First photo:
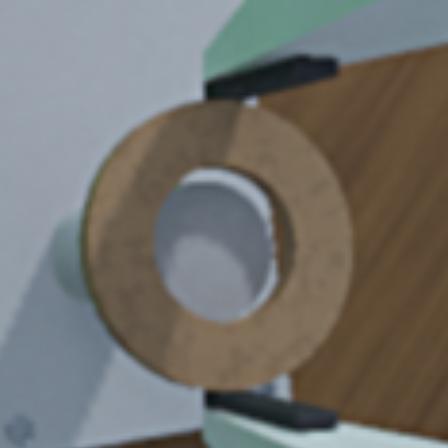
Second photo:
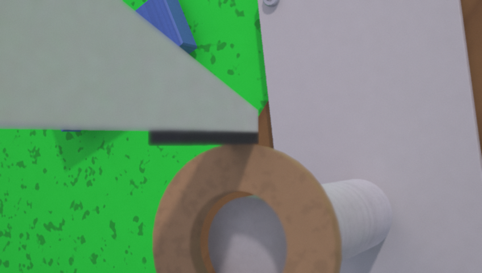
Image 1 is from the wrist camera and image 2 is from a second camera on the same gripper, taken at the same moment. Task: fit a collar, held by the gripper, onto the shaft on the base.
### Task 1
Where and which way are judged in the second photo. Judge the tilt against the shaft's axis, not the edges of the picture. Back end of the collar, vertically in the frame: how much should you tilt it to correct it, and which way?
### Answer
2.5°, down

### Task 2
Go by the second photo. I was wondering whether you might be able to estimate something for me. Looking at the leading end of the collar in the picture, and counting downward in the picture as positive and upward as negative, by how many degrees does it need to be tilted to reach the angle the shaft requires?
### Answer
-2.5°

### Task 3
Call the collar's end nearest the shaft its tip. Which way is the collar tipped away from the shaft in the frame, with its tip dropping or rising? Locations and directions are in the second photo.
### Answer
dropping

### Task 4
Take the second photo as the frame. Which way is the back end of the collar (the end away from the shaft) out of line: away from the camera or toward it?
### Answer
Toward it

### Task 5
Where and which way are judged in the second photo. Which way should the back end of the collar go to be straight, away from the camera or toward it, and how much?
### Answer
Away from the camera, 5.7 degrees.

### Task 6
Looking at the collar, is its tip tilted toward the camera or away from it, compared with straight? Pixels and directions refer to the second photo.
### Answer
away

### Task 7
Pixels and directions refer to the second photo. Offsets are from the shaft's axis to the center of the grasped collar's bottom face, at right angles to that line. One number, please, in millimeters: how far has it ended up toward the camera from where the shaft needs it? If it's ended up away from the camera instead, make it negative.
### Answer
+0.9 mm

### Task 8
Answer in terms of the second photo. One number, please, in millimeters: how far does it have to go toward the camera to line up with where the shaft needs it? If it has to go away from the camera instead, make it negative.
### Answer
-0.9 mm

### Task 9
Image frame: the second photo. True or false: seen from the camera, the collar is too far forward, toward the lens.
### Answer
True

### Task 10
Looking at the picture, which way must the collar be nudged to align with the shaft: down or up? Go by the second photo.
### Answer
Down

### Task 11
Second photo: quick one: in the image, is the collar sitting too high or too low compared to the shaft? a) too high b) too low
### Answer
a
